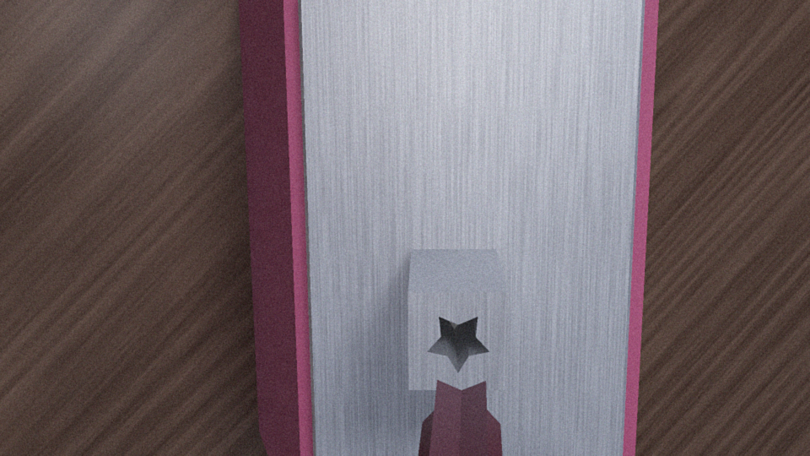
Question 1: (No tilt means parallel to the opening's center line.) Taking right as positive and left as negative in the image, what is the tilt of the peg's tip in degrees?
3°
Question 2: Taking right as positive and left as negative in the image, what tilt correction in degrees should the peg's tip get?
-3°
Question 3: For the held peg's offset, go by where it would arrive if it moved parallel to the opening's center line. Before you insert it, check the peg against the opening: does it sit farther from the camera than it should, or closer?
Closer
